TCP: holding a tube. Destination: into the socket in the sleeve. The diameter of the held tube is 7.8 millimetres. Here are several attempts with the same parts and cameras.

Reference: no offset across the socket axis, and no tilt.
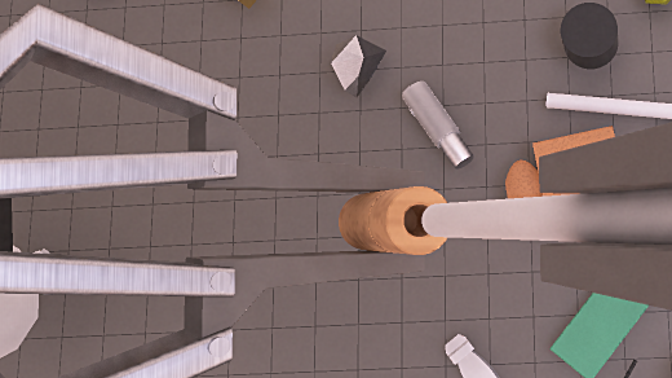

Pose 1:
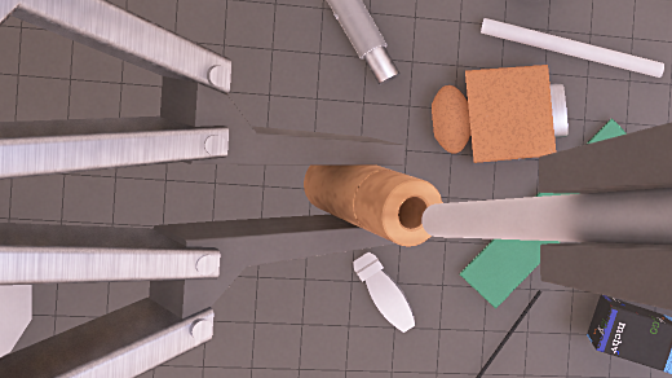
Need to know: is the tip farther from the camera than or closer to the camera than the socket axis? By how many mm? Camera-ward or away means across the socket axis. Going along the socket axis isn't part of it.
1.5 mm closer
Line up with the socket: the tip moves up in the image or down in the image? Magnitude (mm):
0.4 mm down
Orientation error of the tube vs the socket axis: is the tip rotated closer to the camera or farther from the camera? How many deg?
15° farther
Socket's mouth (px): [414, 213]
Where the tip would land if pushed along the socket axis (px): [409, 209]
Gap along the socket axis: 12.7 mm

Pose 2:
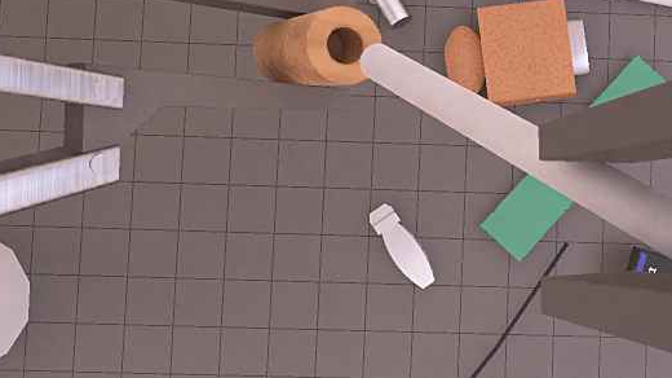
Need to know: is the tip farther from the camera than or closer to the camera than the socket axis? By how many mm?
3.1 mm farther
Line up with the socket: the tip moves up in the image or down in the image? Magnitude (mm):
4.0 mm up
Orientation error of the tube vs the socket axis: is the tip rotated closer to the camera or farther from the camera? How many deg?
7° closer
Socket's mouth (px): [346, 45]
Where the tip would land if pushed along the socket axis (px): [363, 62]
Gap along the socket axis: 7.9 mm

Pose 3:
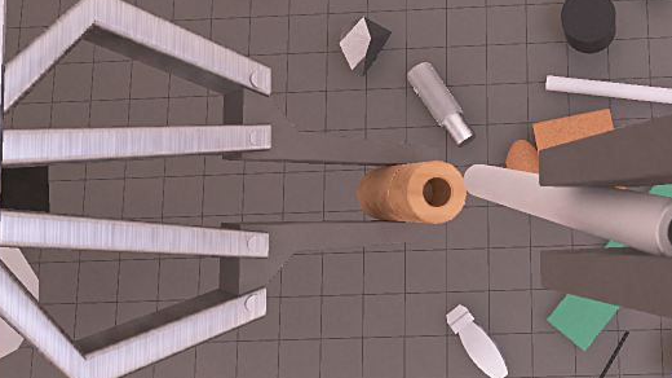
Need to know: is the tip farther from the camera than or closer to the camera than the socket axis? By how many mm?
0.1 mm farther
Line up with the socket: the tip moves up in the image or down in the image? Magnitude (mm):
2.6 mm down
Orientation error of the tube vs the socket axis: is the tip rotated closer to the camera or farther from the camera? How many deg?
10° farther
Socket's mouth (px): [437, 192]
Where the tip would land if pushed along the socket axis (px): [437, 182]
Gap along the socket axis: 26.1 mm
